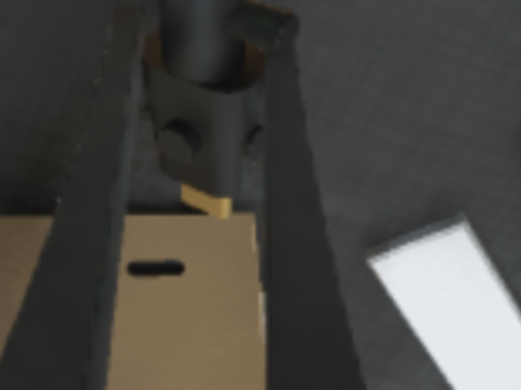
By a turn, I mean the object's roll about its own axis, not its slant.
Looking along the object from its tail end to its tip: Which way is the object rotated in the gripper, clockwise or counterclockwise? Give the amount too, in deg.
clockwise, 31°
